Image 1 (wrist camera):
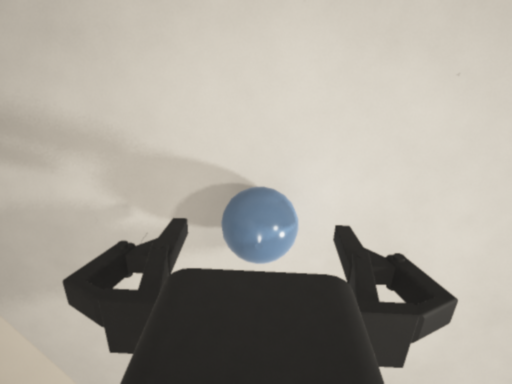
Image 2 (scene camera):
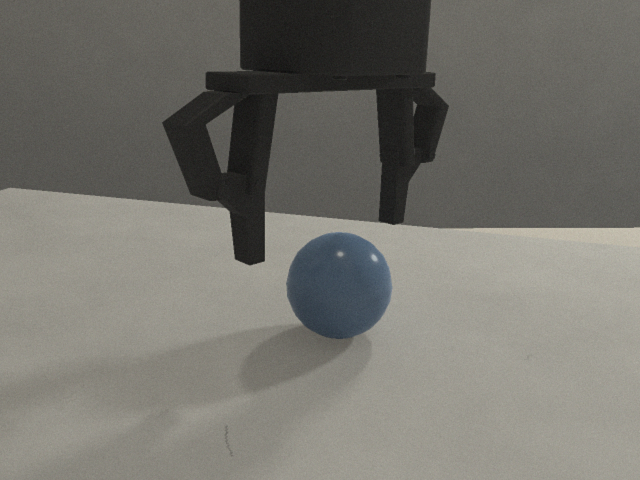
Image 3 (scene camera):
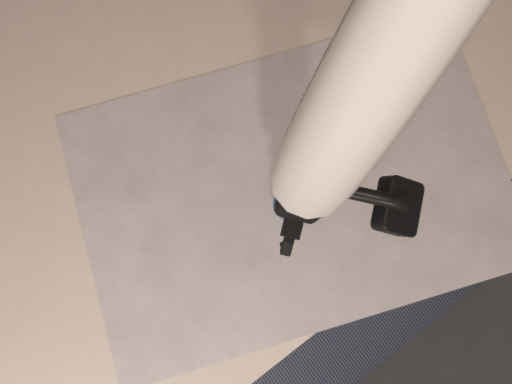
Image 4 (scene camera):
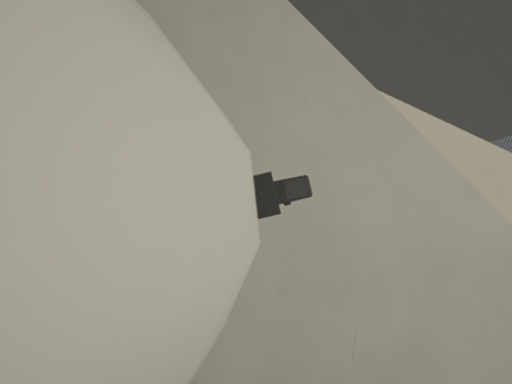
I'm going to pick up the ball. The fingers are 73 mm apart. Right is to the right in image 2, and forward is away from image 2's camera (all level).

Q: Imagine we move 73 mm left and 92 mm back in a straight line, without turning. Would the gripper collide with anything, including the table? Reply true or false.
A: true
